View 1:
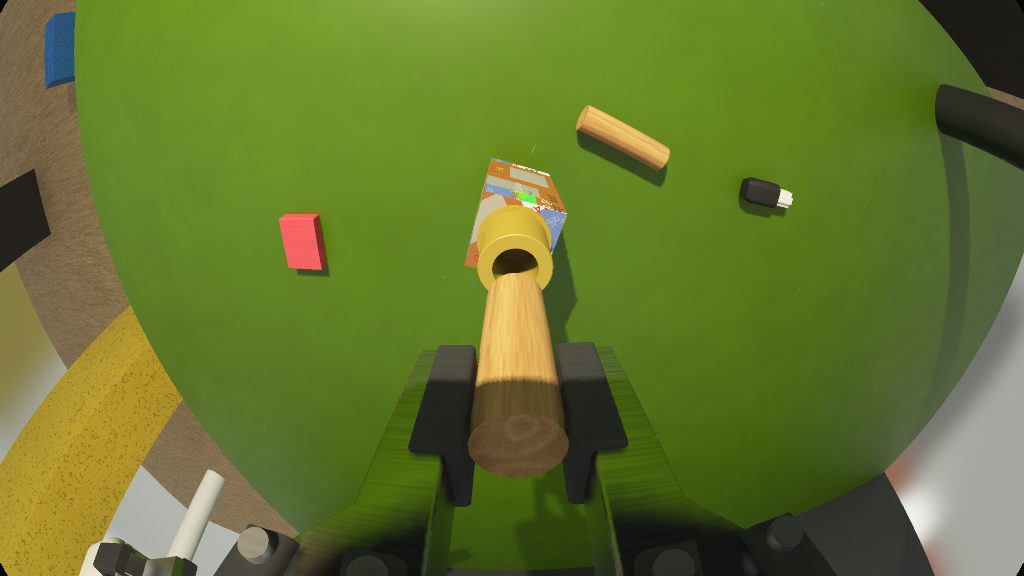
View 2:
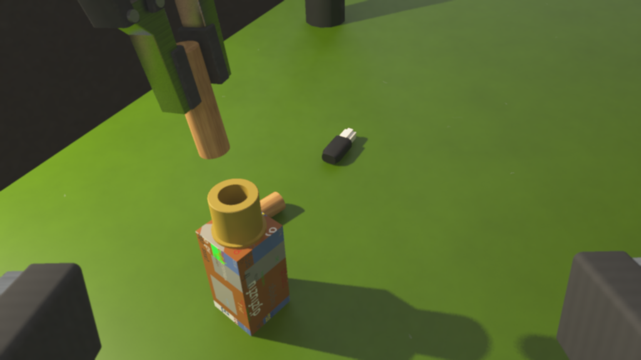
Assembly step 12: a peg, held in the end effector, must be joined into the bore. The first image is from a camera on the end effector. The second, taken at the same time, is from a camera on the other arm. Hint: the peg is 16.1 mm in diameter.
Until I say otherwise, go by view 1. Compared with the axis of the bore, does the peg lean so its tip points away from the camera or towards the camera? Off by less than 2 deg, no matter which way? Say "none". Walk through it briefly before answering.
If it were straight, the peg would be seen about 33° from end-on
It's seen about 26° from end-on
Its rear end leans 33 - 26 = 7° towards the camera, so its tip points away from the camera
So: Away
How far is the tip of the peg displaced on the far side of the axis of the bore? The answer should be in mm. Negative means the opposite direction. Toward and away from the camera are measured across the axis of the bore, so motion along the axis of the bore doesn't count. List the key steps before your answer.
View 1: tip at (515, 299), bore at (515, 269)
View 2: tip at (214, 150), bore at (233, 194)
Let g be the gap along the axis, d the offset away from view 1's camera, and s the offset to the right in view 1
s ≈ -0.5 mm
In view 1 it looks 8.4 mm out along the axis: 0.48 g + 0.88 d = 8.4
In view 2 it looks 24.1 mm out along the axis: 0.76 g - 0.39 d + 0.52 s = 24.1
Solving: g = 28.9 mm, d = -6.2 mm
So: -6.2
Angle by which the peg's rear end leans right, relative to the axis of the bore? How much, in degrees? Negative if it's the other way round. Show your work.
Tip at (515, 299)
50 mm back along its center line: (517, 426)
If it were straight, that would be at (519, 449)
The difference has a component of 1.2 px left
At about 5.72 px/mm, that's 1.2 / 5.72 = 0.2 mm
Its rear end leans asin(0.2 / 50) = 0° that way
So: 0
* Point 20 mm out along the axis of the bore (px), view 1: (516, 299)
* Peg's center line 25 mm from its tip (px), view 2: (200, 107)
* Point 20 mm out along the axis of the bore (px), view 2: (228, 165)
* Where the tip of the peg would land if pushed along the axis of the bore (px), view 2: (223, 192)
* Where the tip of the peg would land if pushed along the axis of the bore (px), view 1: (513, 254)
